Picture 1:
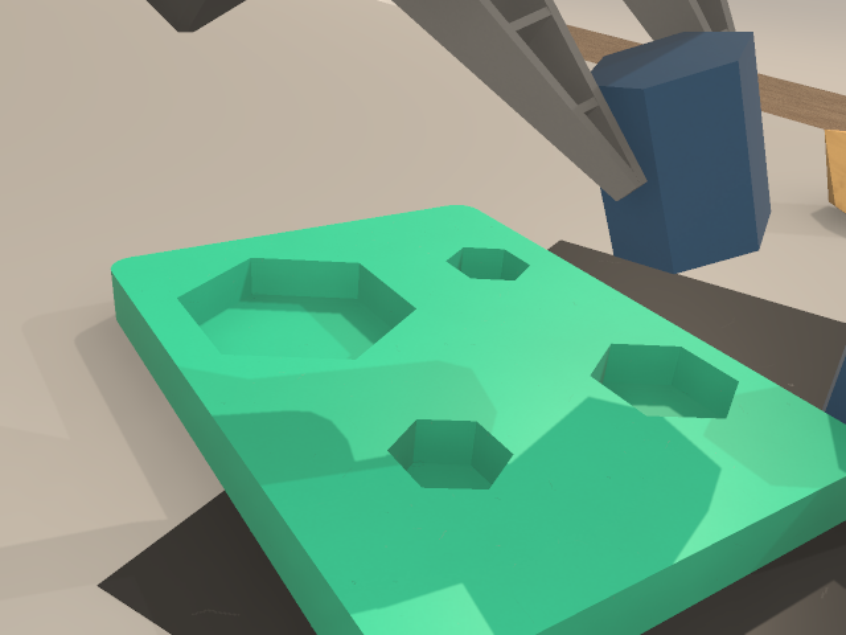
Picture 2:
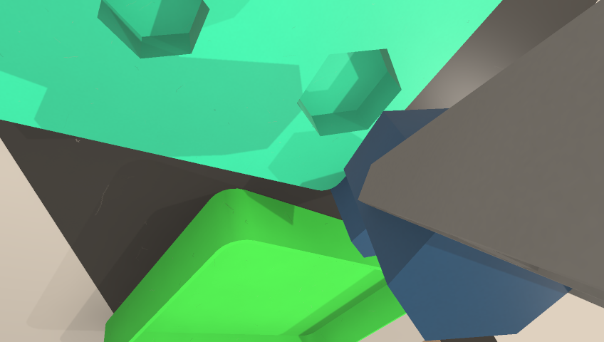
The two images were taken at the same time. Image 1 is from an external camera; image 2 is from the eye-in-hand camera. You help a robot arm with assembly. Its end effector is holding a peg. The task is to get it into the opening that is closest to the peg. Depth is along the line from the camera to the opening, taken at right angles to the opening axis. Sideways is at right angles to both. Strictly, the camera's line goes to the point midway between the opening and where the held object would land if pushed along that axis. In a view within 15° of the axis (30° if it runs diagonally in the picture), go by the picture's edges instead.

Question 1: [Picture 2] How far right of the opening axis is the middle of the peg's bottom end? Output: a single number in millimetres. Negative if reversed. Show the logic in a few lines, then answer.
Leading end at (410, 165), opening at (350, 96)
Gap along the axis ≈ 37.9 mm
Pushed straight in, it lands at (362, 88)
Its miss has a component of 13.6 px right
Scale that way ≈ 2.96 px/mm
Offset = 13.6 / 2.96 = 4.6 mm
Final answer: 4.6
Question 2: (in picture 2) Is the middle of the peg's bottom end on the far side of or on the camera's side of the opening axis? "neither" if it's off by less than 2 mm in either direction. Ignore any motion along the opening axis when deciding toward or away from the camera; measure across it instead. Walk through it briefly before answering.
Picture 2: leading end at (410, 165), opening at (350, 96)
Picture 1: leading end at (691, 233), opening at (665, 378)
Let g be the gap along the axis, d the offset away from picture 2's camera, and s the offset to the right in picture 2
s ≈ 4.6 mm
In picture 2 it looks 25.3 mm out along the axis: 0.67 g + 0.74 d - 0.02 s = 25.3
In picture 1 it looks -2.2 mm across the axis (right is positive): 0.89 d - 0.46 s = -2.2
Solving: g = 38.0 mm, d = -0.1 mm
Final answer: neither
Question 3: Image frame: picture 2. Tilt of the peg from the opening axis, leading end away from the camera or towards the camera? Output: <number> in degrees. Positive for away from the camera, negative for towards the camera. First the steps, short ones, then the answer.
If it were straight, the peg would be seen about 56° from end-on
It's seen about 35° from end-on
Its tail end leans 56 - 35 = 21° towards the camera, so its leading end points away from the camera
Final answer: 21
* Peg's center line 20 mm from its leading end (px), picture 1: (680, 156)
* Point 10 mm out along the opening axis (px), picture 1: (673, 344)
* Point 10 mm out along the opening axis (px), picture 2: (360, 113)
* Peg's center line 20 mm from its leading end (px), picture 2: (439, 206)
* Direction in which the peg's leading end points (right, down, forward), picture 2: [-0.07, -0.50, 0.86]
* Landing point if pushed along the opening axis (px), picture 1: (658, 369)
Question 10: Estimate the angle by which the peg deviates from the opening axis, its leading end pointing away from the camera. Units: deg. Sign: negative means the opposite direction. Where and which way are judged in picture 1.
8
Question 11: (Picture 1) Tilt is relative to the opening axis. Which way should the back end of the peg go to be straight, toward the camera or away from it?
Away from the camera, by 8°.
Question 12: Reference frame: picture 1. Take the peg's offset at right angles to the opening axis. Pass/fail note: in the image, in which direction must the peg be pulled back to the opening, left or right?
Right
